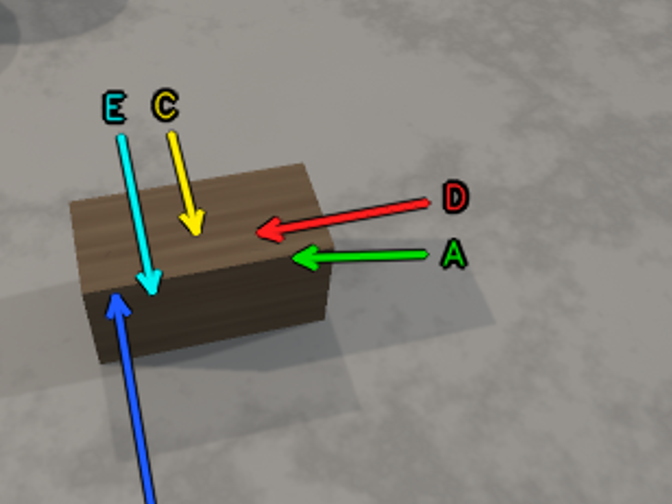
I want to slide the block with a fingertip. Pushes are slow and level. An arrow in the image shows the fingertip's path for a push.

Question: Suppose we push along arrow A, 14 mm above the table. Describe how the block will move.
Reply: It slides along with almost no turn.
